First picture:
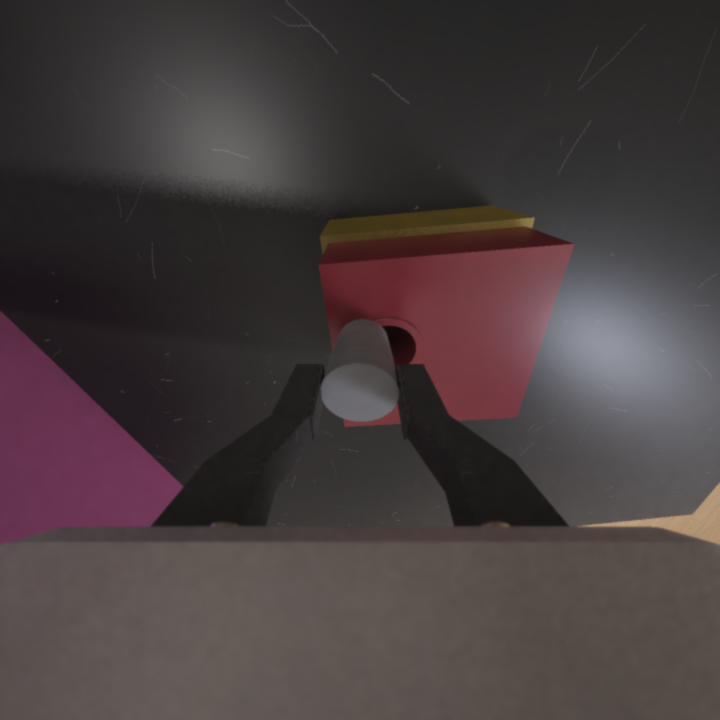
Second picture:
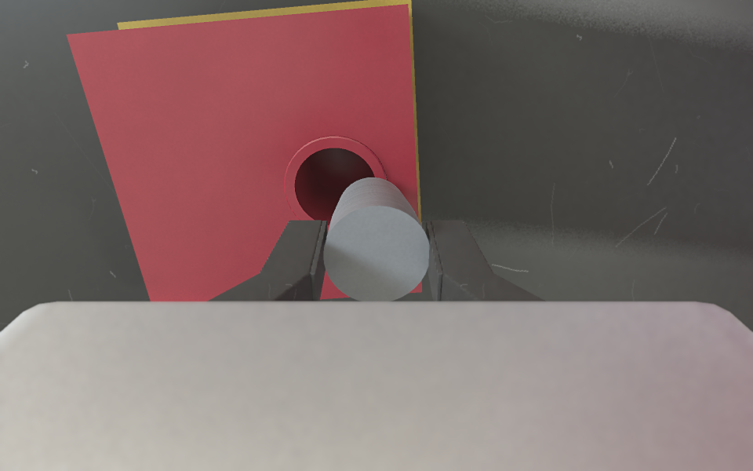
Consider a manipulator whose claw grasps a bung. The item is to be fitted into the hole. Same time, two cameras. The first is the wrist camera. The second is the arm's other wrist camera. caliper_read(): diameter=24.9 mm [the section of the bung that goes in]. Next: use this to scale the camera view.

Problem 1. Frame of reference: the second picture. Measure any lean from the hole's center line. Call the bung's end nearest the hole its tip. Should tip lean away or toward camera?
toward
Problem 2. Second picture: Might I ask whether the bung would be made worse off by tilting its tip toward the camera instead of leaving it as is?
No
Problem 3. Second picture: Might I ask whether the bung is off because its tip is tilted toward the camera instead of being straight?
No
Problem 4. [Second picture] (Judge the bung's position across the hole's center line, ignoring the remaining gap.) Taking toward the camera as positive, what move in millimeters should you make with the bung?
4.9 mm
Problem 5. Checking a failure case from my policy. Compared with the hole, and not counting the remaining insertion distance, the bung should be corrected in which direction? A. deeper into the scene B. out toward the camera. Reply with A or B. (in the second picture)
B
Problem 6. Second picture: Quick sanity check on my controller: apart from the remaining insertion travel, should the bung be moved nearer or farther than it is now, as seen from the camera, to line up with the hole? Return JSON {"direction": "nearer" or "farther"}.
{"direction": "nearer"}
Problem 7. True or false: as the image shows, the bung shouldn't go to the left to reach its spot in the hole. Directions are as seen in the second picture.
False
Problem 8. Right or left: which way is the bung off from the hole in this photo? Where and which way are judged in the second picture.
It's off to the right.
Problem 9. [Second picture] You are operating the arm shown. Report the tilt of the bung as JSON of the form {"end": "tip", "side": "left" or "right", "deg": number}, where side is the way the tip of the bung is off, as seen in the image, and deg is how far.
{"end": "tip", "side": "left", "deg": 2}
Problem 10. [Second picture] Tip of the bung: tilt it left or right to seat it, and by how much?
Right by 2°
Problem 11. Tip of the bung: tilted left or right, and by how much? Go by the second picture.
Left by 2°
